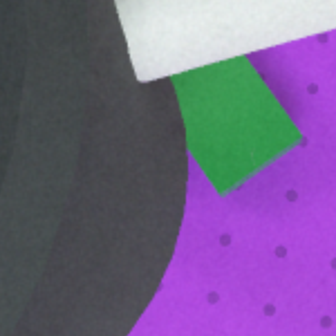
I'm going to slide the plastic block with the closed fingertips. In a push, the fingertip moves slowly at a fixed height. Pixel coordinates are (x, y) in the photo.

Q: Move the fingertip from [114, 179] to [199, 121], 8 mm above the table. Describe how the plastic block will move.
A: It slides along with almost no turn.

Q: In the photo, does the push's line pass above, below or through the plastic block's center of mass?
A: Through it

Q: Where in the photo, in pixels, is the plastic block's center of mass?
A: [219, 108]

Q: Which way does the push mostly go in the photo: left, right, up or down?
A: right
